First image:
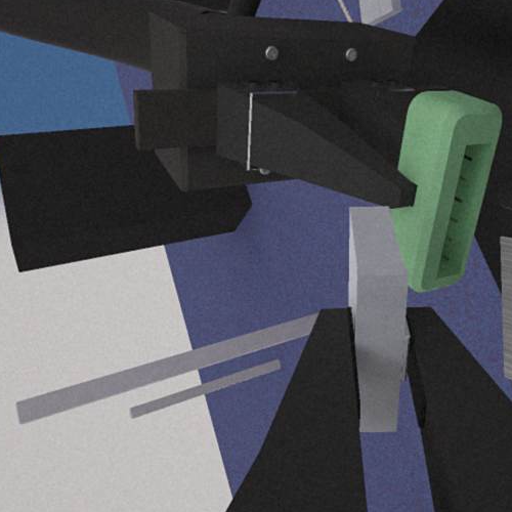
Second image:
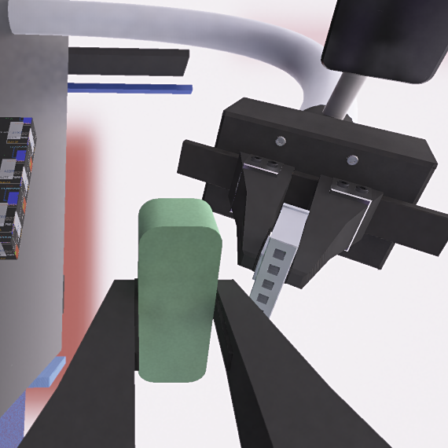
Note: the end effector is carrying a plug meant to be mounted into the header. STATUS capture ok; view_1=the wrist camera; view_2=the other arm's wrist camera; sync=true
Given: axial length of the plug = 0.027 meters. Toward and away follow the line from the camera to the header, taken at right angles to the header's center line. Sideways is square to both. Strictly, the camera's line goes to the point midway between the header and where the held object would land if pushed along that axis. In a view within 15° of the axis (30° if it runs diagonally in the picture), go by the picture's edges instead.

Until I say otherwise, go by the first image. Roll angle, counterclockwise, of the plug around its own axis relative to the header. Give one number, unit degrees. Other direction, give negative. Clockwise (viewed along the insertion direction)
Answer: 7.4

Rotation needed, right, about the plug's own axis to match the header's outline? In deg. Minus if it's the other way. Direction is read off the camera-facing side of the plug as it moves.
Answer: 7.4

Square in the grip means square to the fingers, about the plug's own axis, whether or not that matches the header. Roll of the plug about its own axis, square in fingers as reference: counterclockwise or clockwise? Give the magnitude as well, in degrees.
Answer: 0.0°

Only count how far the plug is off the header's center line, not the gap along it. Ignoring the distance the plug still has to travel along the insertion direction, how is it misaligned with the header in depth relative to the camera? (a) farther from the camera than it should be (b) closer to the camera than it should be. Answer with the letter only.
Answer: b

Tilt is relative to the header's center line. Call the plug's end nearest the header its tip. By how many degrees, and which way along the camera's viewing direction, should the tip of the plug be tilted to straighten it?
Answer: 20.7° toward the camera

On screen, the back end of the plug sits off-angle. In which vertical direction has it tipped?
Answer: Down

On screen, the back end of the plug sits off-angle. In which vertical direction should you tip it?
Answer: Up

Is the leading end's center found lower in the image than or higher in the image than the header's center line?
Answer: Lower

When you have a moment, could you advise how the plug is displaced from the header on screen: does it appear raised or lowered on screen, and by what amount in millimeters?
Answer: Lowered, 28 mm
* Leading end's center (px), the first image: (366, 278)
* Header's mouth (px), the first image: (462, 214)
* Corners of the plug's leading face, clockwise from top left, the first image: (349, 206), (388, 205), (381, 340), (348, 341)
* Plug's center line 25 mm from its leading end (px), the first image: (377, 353)
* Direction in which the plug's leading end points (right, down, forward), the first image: [0.00, -0.48, 0.88]
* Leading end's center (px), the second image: (265, 291)
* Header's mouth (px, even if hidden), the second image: (164, 282)
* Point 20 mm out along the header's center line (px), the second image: (160, 244)
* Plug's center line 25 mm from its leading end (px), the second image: (278, 255)
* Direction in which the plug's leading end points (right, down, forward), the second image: [-0.46, 0.38, -0.80]
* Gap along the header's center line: 6 mm
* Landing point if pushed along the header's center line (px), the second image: (271, 305)
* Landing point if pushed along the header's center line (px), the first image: (352, 265)

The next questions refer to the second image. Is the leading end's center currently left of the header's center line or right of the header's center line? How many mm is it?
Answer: Right, 29 mm
